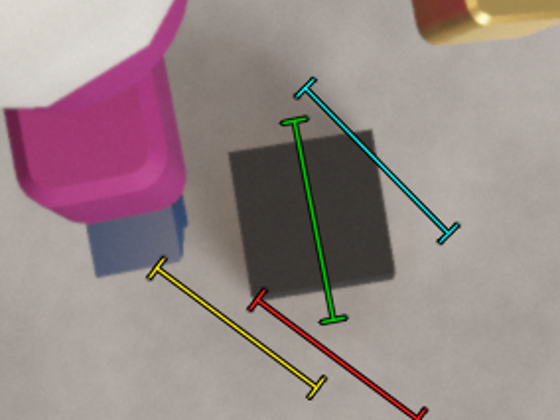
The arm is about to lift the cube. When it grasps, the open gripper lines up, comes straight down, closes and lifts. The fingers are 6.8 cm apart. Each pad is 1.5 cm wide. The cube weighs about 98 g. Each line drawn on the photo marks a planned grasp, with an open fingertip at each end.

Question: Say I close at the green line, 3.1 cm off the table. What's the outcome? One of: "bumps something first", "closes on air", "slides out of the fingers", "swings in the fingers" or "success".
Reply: success
